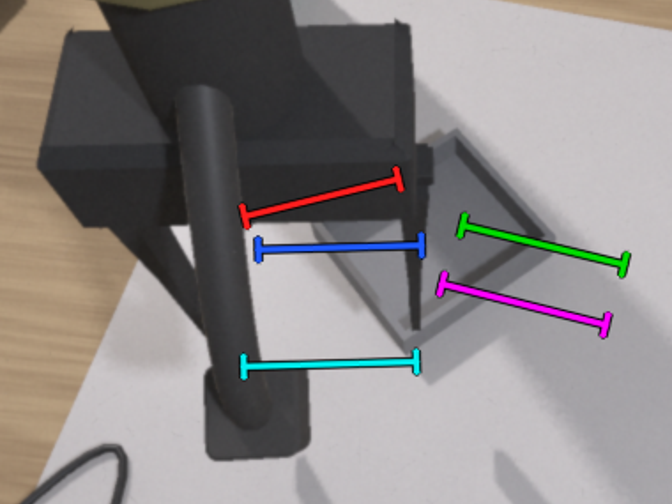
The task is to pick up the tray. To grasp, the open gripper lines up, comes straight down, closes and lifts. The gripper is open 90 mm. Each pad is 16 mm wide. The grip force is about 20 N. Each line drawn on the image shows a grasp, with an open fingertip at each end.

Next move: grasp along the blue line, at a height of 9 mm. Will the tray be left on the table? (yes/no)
no
